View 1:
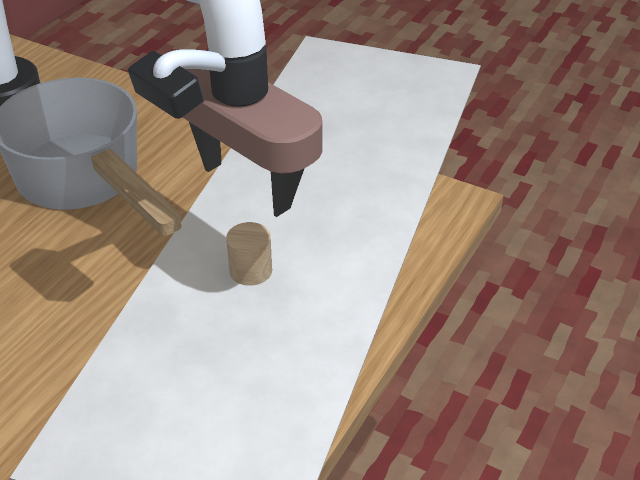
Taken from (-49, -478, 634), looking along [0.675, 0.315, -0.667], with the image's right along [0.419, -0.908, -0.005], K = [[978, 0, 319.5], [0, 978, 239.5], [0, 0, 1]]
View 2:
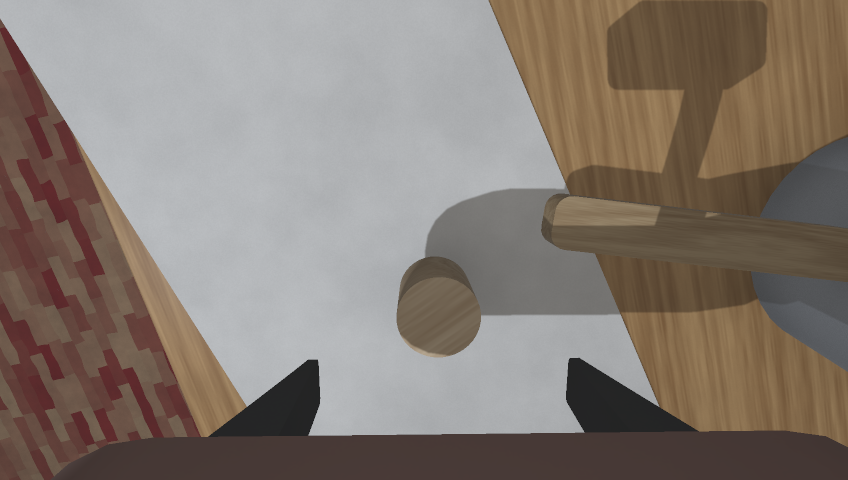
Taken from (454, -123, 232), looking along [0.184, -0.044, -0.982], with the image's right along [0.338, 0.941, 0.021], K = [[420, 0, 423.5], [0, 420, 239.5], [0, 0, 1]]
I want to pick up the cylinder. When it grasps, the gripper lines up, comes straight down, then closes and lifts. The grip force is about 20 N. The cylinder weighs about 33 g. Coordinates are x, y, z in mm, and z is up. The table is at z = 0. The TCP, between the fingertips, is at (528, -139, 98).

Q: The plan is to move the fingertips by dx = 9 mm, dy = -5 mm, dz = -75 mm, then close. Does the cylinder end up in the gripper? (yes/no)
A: yes

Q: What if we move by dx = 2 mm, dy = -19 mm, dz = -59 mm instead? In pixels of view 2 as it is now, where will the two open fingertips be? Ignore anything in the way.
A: (310, 334) and (487, 333)

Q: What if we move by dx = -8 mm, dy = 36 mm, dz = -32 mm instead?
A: (409, 296) and (616, 296)

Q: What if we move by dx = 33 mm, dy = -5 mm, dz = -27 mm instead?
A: (353, 418) and (554, 416)

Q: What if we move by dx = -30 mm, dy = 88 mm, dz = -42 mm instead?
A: (507, 200) and (709, 200)
